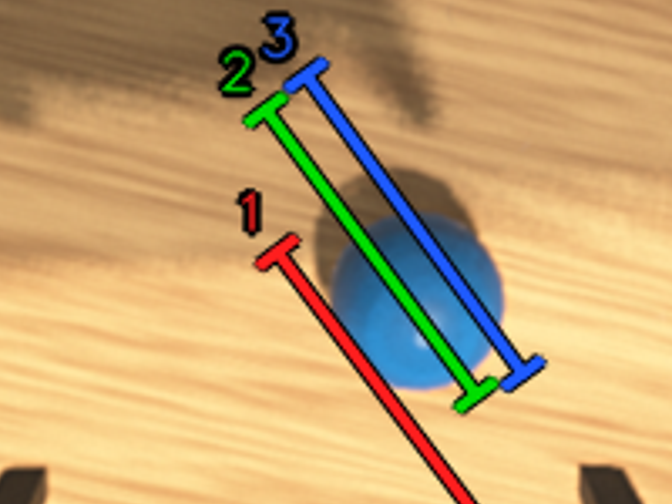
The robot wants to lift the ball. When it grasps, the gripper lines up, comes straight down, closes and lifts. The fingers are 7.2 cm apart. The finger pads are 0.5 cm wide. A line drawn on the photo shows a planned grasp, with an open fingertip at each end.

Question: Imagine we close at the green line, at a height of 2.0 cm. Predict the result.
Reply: It's held firmly, and lifts cleanly.
